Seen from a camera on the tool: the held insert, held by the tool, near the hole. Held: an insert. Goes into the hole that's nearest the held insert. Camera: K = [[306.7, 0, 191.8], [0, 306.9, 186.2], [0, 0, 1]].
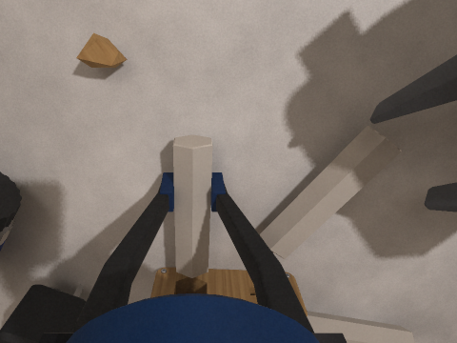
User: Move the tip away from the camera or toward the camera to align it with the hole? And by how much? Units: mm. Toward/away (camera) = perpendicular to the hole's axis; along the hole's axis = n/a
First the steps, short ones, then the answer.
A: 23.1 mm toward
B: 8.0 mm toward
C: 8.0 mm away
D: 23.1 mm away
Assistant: Tip at (192, 266), hole at (190, 288)
Gap along the axis ≈ 12.0 mm
Pushed straight in, it lands at (192, 280)
Its miss has a component of 8.6 px away from the camera
Scale that way ≈ 1.08 px/mm
Offset = 8.6 / 1.08 = 8.0 mm
Final answer: B

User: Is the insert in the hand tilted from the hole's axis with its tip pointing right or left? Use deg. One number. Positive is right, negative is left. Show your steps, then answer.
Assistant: Tip at (192, 266)
50 mm back along its center line: (192, 200)
If it were straight, that would be at (192, 200)
The difference has a component of 0.0 px left
At about 1.68 px/mm, that's 0.0 / 1.68 = 0.0 mm
Its back end leans asin(0.0 / 50) = 0° that way
Final answer: 0

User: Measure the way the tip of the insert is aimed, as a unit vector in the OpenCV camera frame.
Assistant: [0.00, 0.90, 0.44]

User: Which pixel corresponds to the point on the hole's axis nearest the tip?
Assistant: (190, 274)

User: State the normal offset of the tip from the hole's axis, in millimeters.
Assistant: 8.0 mm
